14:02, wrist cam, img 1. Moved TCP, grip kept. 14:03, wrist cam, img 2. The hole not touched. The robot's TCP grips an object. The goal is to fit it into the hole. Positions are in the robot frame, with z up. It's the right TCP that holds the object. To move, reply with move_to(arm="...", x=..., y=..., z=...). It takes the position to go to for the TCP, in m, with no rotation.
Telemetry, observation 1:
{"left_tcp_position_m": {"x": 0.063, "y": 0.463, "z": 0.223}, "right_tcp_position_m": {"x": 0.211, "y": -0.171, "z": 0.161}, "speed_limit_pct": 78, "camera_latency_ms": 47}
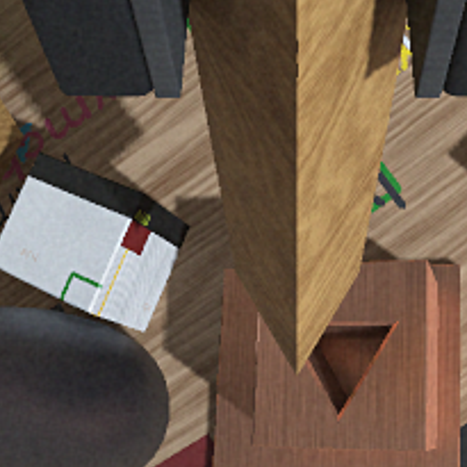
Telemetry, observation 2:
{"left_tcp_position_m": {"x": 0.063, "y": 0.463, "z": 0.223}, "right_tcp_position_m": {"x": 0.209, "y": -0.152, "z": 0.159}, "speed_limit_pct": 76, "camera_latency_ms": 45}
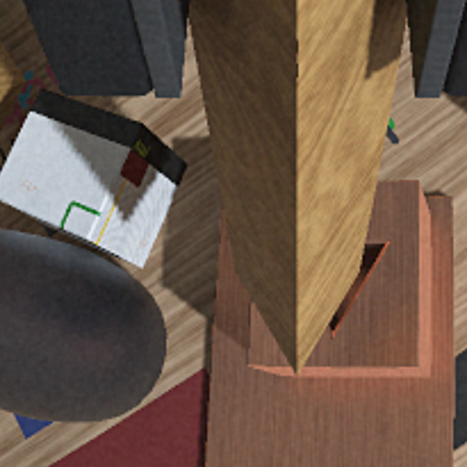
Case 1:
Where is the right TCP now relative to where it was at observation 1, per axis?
{"x": -0.002, "y": 0.019, "z": -0.002}
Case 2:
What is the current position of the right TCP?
{"x": 0.209, "y": -0.152, "z": 0.159}
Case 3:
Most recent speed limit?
76%
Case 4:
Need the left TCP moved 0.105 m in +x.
move_to(arm="left", x=0.168, y=0.463, z=0.223)
